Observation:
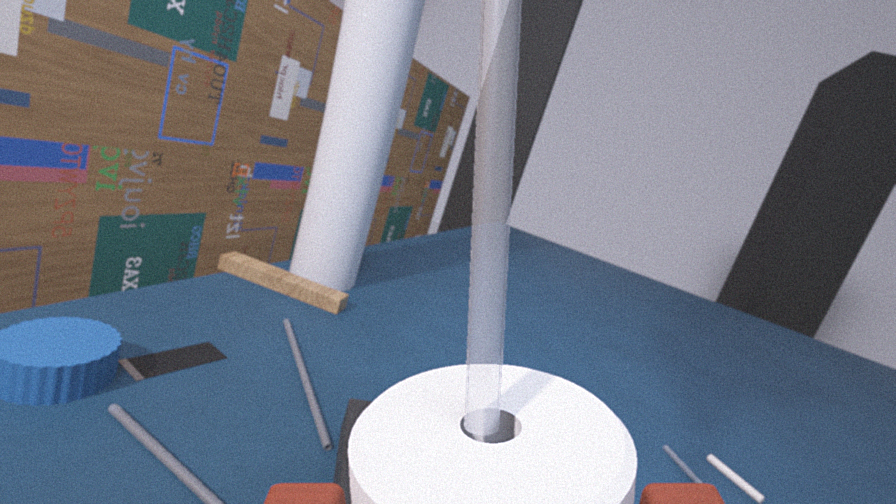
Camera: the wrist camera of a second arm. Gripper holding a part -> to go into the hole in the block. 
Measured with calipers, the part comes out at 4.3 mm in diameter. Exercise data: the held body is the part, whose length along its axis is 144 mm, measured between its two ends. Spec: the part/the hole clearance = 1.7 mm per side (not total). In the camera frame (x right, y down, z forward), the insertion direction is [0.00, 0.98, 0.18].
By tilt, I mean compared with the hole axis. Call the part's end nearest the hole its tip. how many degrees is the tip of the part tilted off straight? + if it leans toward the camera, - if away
+3°
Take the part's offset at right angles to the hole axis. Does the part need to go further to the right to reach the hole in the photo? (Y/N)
Y
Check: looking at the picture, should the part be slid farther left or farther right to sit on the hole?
Farther right
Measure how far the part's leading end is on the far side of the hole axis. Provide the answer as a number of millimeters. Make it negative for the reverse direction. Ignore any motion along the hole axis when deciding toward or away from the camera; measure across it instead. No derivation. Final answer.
-0.7
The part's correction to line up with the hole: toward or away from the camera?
Away
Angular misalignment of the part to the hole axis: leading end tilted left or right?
left
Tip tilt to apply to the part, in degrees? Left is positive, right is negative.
-2°
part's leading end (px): (481, 425)
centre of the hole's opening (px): (490, 424)
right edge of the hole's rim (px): (522, 425)
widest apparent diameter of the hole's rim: 63 px
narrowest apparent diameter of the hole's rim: 36 px
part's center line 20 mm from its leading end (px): (489, 265)
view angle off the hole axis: 58 degrees
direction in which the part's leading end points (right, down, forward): [-0.04, 0.99, 0.14]
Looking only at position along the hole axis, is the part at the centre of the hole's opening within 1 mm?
yes
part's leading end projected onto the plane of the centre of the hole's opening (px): (481, 427)
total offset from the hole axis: 1.4 mm
